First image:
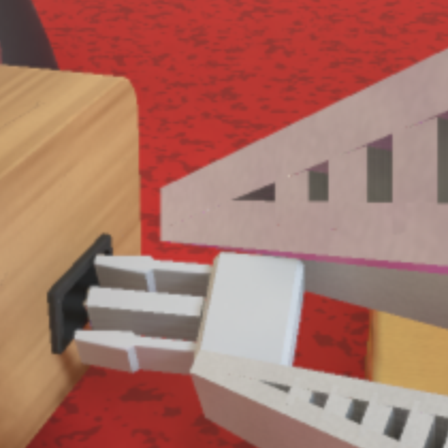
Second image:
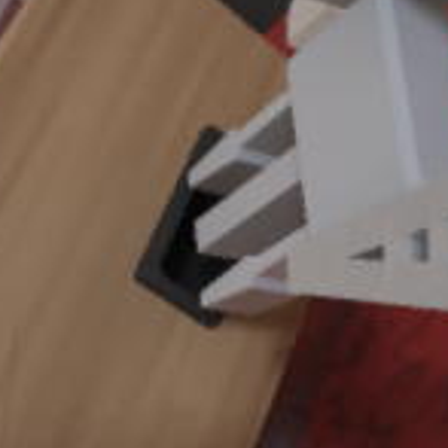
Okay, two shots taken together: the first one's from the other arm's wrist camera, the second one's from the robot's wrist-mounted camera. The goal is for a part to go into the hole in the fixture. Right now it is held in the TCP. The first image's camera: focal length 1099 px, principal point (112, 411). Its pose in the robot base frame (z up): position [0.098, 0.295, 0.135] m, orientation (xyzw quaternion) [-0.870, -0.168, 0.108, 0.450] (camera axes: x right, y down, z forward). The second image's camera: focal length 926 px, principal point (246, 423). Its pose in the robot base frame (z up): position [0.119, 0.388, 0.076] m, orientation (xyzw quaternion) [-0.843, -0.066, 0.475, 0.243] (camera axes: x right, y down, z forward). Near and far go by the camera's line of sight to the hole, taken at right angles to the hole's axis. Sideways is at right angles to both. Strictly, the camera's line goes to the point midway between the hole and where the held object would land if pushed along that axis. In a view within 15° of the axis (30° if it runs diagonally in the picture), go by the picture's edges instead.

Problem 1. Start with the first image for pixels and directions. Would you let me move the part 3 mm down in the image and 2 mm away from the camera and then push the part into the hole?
Not yet. That move goes the wrong way. Tilt the part's tail end 4° down in the image and 7° towards the camera, pivoting on its tip. Turn it 26° clockwise, as seen from its tail end. Move the part 3 mm up in the image and 2 mm away from the camera. Then push it straight in.
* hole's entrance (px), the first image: (87, 293)
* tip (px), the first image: (89, 308)
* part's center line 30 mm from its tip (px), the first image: (261, 325)
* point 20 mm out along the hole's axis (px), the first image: (194, 312)
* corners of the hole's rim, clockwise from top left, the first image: (109, 246), (111, 288), (64, 343), (61, 298)
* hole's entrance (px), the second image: (215, 223)
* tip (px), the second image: (221, 244)
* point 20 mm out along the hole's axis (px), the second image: (310, 167)
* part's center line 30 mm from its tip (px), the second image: (394, 123)
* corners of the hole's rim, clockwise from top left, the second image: (216, 139), (269, 180), (213, 309), (156, 270)
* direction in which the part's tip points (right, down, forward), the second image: [-0.58, 0.25, 0.77]
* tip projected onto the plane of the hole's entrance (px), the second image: (215, 247)
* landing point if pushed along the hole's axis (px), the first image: (81, 307)
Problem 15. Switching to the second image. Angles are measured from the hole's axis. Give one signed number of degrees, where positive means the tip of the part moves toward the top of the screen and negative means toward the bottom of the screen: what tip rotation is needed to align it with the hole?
4
